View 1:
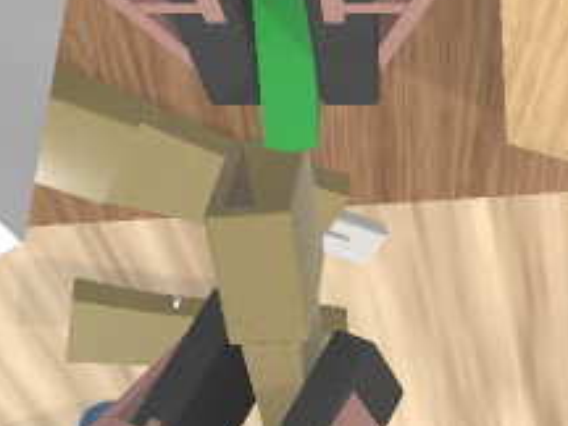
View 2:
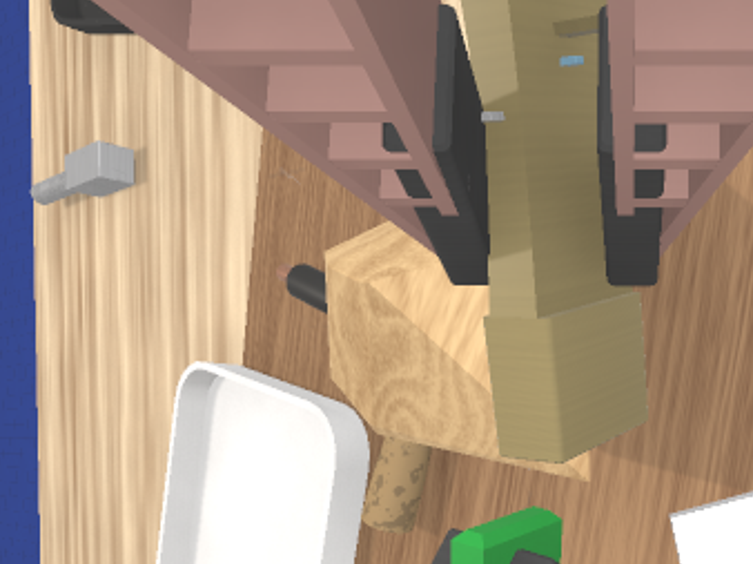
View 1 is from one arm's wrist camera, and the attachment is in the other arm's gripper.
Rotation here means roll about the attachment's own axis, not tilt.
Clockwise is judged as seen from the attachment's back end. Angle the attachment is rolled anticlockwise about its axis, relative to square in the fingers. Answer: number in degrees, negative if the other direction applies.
-31
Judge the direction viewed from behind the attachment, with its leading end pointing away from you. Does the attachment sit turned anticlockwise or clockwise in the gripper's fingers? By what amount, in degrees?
31° clockwise
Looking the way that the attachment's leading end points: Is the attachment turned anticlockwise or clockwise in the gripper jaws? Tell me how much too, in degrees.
31° clockwise
